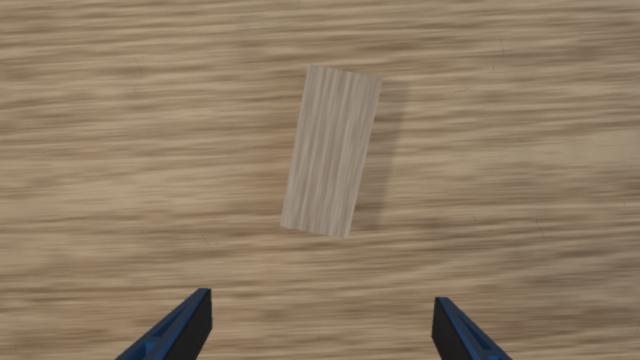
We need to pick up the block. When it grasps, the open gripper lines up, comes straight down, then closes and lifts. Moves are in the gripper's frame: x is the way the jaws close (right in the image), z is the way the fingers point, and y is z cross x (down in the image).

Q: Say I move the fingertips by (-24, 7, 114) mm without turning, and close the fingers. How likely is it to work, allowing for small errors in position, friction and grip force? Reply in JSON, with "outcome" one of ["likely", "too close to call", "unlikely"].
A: {"outcome": "unlikely"}

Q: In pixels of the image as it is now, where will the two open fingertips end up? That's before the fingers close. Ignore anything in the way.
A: (230, 216) and (339, 220)

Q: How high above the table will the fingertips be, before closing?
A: 12 mm
